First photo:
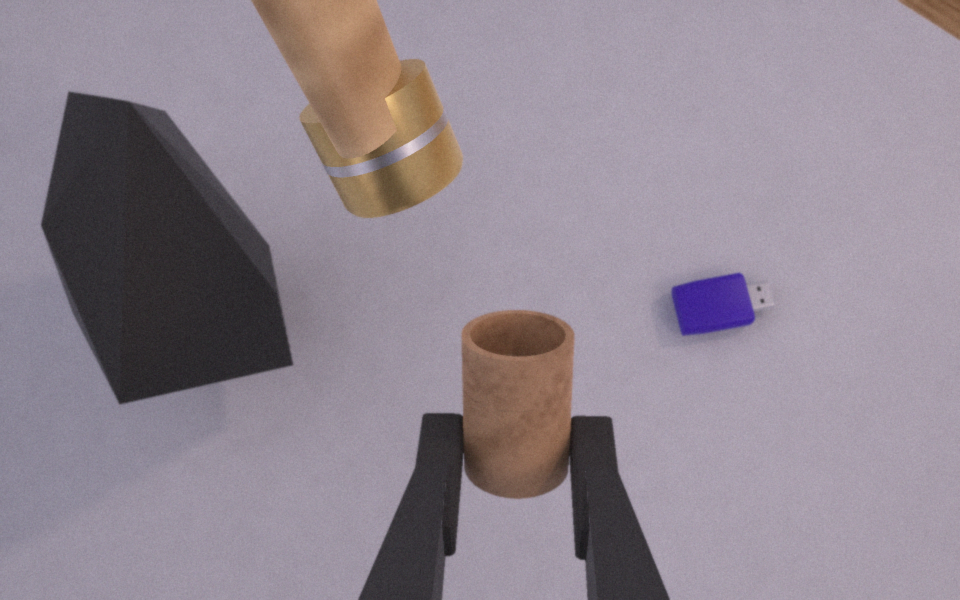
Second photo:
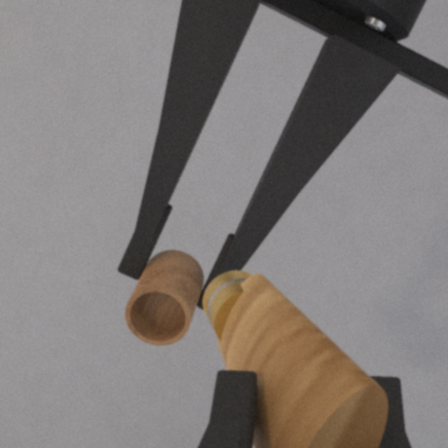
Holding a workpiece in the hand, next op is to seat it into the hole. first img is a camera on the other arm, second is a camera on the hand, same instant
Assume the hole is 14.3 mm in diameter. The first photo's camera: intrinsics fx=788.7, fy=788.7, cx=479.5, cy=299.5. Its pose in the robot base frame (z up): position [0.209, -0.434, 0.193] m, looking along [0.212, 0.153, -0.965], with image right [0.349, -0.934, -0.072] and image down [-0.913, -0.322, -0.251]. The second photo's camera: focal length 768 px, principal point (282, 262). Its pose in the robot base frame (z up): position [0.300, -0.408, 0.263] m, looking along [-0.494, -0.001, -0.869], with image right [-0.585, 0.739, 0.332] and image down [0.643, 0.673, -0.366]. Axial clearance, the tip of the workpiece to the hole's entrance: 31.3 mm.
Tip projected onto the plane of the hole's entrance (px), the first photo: (418, 448)
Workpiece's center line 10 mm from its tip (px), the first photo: (362, 91)
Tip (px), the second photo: (232, 297)
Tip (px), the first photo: (405, 184)
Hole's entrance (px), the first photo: (517, 333)
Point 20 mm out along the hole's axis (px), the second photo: (140, 357)
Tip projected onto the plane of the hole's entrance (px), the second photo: (246, 239)
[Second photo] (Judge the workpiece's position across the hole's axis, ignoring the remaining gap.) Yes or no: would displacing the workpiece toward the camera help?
No
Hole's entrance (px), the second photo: (157, 316)
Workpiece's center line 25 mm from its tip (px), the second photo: (270, 359)
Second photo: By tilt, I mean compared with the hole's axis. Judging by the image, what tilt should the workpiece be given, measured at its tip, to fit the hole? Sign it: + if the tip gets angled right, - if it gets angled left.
21°
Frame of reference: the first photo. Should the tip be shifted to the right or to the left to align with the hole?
Right
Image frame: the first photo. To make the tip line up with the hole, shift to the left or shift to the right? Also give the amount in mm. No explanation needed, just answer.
13.1 mm right
